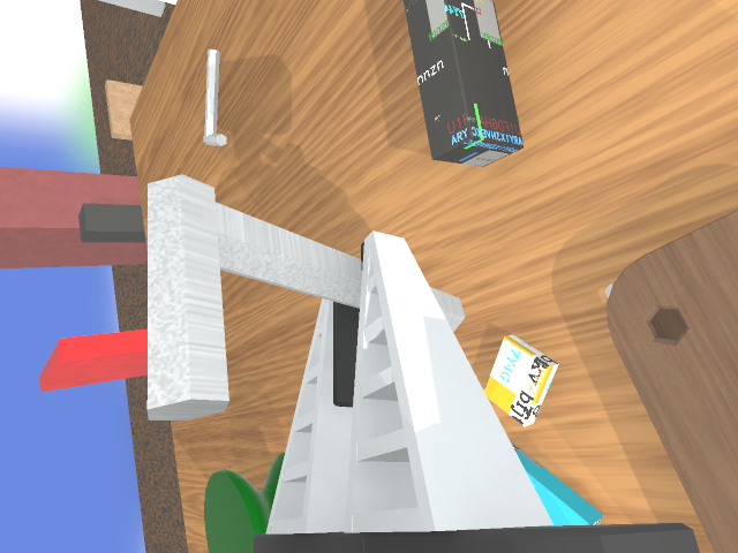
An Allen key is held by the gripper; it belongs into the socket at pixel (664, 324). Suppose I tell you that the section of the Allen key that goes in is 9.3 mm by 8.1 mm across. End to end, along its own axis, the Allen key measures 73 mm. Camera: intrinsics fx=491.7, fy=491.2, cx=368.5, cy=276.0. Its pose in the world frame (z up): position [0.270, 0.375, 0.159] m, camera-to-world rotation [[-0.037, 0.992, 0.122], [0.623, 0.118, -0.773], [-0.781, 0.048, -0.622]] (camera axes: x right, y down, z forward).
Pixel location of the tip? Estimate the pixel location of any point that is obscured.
(449, 314)
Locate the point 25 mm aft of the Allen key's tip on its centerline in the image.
(384, 293)
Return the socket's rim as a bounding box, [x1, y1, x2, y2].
[646, 308, 684, 342]
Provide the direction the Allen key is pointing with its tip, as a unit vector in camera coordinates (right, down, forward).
[0.63, 0.23, 0.75]
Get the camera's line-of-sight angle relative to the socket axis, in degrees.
22
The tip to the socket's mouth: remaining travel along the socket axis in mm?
59 mm
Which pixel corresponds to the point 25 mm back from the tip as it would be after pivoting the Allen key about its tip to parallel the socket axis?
(364, 326)
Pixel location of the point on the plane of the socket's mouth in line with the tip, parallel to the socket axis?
(578, 296)
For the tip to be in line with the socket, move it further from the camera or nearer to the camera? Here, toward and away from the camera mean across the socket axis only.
nearer
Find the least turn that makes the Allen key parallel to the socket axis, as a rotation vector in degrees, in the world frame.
[9, 17, 0]
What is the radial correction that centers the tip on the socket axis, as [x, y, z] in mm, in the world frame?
[4.0, 24.9, 0.0]
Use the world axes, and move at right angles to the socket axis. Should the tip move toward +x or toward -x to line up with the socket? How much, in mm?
4 mm +x
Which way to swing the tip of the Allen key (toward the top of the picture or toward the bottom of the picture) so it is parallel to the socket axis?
up
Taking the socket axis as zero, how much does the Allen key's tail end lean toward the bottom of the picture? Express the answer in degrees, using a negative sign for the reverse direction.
-13
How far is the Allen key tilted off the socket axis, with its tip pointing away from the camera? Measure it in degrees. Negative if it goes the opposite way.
15
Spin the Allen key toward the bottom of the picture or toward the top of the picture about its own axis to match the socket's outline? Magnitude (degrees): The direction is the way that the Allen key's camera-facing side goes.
0°
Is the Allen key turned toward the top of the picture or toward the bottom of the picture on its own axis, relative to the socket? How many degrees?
0°
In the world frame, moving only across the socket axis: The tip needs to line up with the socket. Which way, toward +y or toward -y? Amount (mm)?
25 mm +y
